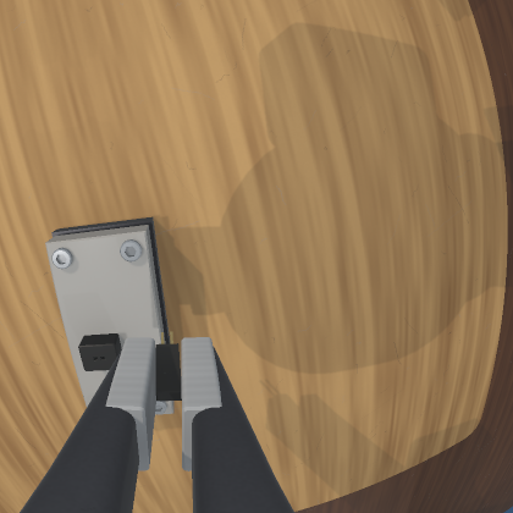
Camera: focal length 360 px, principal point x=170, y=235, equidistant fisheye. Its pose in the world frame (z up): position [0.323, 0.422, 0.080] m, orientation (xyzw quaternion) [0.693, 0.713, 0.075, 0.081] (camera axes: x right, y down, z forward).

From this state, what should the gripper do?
Tilt the grasped pin connector's rear end 5° left and 9° towards the camera, pivoting on its tip. Turn it 6° counterclockwise, as seen from its rear end. Move the grasped pin connector 0.0186 m left and 0.0205 m away from the camera. Then push it straight in.

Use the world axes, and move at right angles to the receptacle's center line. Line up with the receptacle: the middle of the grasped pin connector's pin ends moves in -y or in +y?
-y

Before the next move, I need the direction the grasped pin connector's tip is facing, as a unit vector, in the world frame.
[-0.17, -0.05, -0.98]

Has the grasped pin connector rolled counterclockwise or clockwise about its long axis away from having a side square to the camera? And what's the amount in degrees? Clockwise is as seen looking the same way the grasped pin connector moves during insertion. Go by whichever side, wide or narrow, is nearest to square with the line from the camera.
Hard to tell from this view: somewhere between 22° clockwise and 14° counterclockwise. A closer look or another angle would help.

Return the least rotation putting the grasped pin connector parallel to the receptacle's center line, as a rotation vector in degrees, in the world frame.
[3, -10, 0]

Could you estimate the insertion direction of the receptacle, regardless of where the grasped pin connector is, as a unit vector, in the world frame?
[0.00, 0.00, -1.00]

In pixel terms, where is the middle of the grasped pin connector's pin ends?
x=166, y=332

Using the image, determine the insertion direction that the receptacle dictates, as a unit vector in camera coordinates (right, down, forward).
[0.01, -0.22, 0.98]

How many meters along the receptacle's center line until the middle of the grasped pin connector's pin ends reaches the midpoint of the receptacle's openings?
0.0094 m

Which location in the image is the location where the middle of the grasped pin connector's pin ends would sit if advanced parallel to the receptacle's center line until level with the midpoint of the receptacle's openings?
x=167, y=318

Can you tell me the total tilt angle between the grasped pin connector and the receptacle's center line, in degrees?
10°
